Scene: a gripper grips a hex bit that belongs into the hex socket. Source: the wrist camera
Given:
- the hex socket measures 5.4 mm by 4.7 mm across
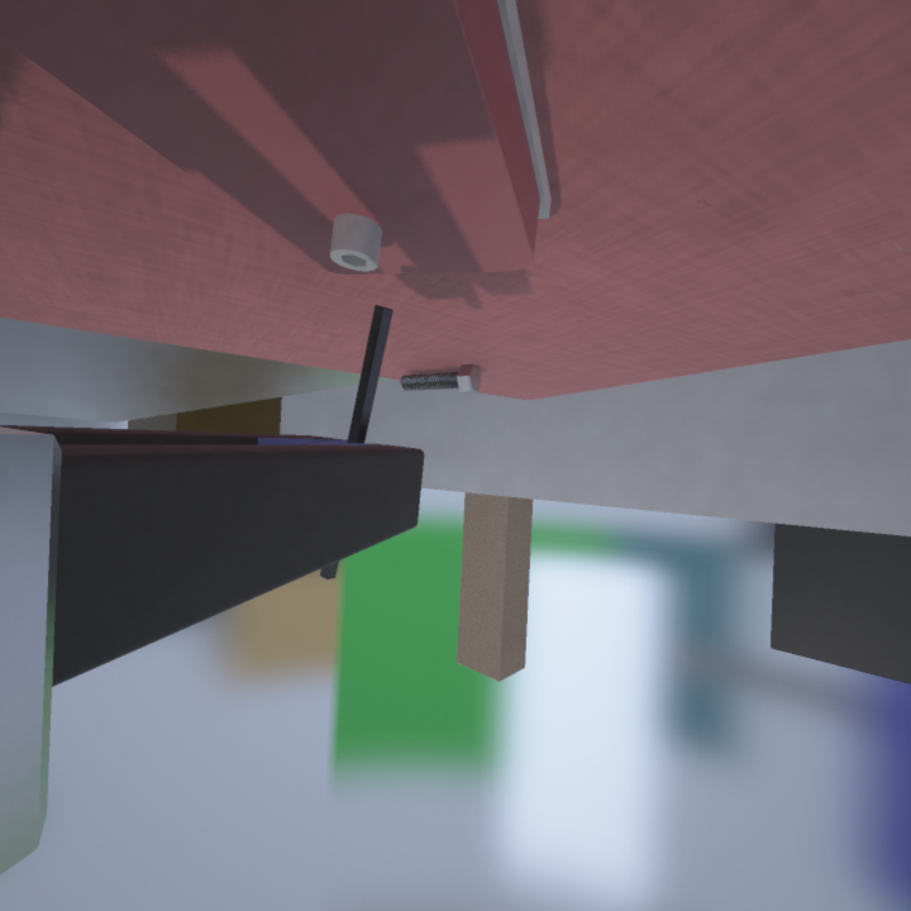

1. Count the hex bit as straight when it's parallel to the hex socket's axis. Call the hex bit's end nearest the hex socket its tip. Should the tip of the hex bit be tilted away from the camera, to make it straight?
Yes

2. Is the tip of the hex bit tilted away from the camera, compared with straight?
No

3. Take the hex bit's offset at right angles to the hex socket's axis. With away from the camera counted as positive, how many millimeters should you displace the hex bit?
-10 mm

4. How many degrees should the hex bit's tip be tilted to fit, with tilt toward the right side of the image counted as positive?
-5°

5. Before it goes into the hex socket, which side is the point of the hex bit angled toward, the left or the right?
It's angled toward the right.

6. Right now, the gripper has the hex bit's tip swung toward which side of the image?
Right

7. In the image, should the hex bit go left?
Yes
